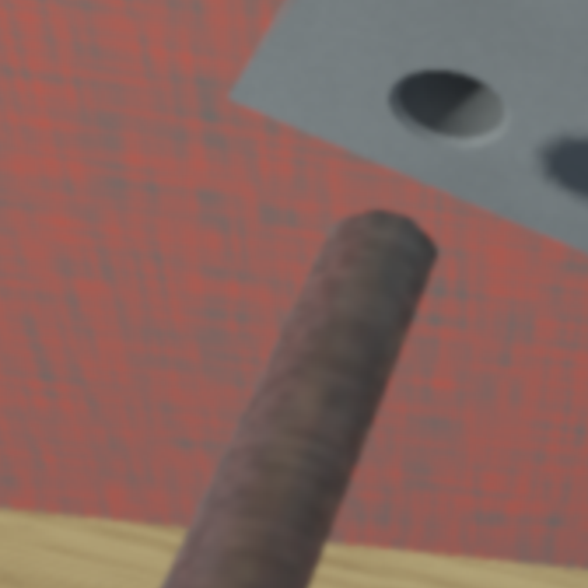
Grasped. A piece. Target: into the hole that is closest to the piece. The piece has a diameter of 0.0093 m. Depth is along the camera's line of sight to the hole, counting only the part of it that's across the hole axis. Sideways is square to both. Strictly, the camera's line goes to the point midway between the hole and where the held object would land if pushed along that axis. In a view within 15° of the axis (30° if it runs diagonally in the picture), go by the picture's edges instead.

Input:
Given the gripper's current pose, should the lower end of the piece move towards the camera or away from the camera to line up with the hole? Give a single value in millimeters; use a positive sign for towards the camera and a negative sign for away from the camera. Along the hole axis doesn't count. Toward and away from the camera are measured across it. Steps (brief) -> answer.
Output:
Leading end at [389, 232], hole at [450, 109]
Gap along the axis ≈ 15.7 mm
Pushed straight in, it lands at [445, 100]
Its miss has a component of 7.0 px towards the camera
Scale that way ≈ 6.62 px/mm
Offset = 7.0 / 6.62 = 1.1 mm
Final answer: -1.1
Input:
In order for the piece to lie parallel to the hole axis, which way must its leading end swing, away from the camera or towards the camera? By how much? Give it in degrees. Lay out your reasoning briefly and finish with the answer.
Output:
If it were straight, the piece would be seen about 56° from end-on
It's seen about 56° from end-on
Its rear end leans 56 - 56 = 0°
Final answer: 0°
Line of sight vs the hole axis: 51°
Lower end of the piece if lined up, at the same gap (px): [394, 241]
